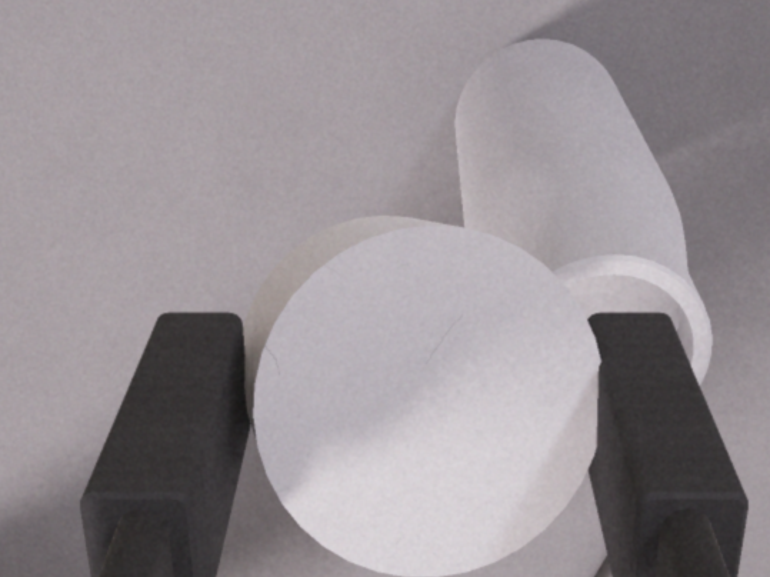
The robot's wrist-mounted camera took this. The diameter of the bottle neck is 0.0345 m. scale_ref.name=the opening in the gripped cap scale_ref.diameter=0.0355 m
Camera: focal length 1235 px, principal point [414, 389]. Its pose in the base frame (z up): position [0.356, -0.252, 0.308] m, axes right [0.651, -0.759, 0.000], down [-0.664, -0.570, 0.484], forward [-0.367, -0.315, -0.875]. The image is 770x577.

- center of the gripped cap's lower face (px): [385, 361]
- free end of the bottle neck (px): [607, 354]
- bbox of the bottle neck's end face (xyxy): [506, 260, 708, 440]
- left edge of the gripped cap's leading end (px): [241, 388]
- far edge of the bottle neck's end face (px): [615, 439]
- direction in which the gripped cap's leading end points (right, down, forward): [-0.19, -0.17, 0.97]
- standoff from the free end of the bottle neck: 35.2 mm
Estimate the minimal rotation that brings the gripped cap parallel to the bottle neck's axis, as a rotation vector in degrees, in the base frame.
[4, -21, 0]
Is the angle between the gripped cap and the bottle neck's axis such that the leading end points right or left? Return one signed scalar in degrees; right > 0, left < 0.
-14
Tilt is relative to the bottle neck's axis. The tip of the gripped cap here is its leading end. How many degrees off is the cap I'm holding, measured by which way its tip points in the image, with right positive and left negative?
-14°
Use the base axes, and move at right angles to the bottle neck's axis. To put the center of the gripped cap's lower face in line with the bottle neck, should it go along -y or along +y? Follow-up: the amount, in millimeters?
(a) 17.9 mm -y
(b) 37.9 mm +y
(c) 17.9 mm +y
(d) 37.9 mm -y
d
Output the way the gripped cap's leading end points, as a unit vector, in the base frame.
[-0.36, -0.07, -0.93]
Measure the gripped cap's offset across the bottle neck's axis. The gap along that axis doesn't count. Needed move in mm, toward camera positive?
-22.5 mm
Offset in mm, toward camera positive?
22.5 mm
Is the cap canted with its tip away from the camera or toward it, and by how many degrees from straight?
Tip away from the camera, 17°
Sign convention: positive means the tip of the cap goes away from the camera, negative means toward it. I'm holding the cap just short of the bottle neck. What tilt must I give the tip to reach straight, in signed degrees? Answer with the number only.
-17
